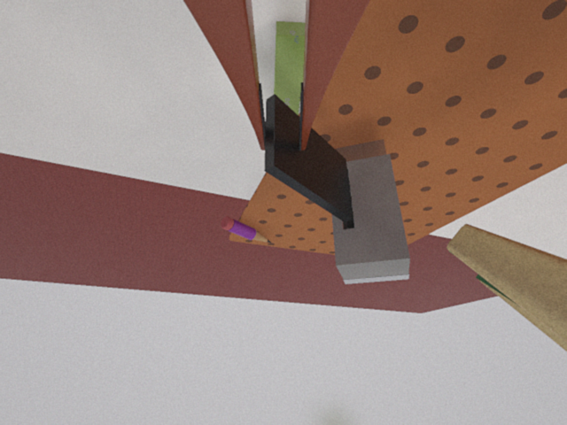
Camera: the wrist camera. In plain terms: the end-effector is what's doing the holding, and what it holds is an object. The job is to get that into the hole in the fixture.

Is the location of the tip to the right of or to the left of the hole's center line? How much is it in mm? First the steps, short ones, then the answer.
Tip at (345, 189), hole at (345, 197)
Gap along the axis ≈ 8.9 mm
Pushed straight in, it lands at (347, 195)
Its miss has a component of 1.9 px right
Scale that way ≈ 1.47 px/mm
Offset = 1.9 / 1.47 = 1.3 mm
=> Right, 1.3 mm

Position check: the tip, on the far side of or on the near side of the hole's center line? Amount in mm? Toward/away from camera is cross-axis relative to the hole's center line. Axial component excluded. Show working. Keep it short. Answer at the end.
Tip at (345, 189), hole at (345, 197)
Gap along the axis ≈ 8.9 mm
Pushed straight in, it lands at (347, 195)
Its miss has a component of 0.9 px to the far side
Scale that way ≈ 1.25 px/mm
Offset = 0.9 / 1.25 = 0.7 mm
=> Far side, 0.7 mm

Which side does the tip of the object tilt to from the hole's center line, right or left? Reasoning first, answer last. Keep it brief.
Tip at (345, 189)
50 mm back along its center line: (300, 154)
If it were straight, that would be at (332, 143)
The difference has a component of 33.8 px left
At about 1.84 px/mm, that's 33.8 / 1.84 = 18.4 mm
Its tail end leans asin(18.4 / 50) = 22° that way, so its tip points right
=> Right

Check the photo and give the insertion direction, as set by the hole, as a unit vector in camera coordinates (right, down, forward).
[0.31, 0.44, 0.85]

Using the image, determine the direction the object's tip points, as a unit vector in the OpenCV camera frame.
[0.64, 0.35, 0.69]
